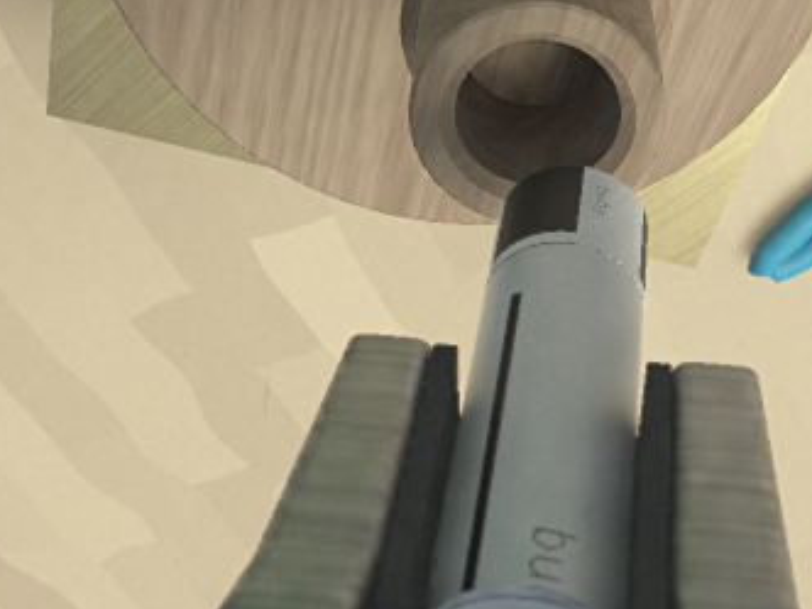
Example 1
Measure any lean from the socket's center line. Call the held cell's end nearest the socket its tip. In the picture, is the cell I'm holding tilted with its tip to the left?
No
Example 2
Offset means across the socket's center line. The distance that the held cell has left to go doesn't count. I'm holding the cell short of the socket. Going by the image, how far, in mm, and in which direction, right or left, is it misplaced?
3.1 mm, right
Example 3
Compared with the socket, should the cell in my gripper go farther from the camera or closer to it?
It should go closer to the camera.
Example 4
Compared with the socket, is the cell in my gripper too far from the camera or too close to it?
It's too far from the camera.
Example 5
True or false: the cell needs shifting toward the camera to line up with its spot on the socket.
True
